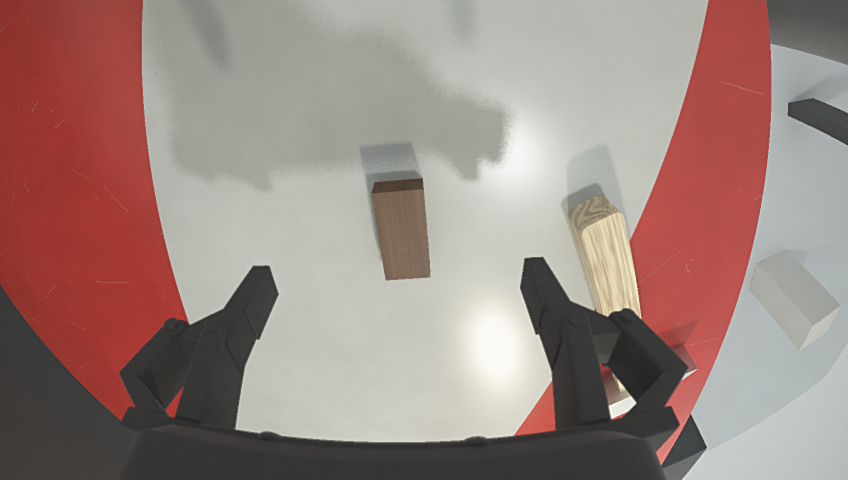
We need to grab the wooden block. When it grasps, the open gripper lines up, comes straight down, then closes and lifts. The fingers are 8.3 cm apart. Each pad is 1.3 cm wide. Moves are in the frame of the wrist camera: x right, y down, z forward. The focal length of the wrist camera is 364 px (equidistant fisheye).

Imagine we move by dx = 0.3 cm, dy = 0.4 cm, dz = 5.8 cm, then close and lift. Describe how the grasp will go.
It's held firmly, and lifts cleanly.
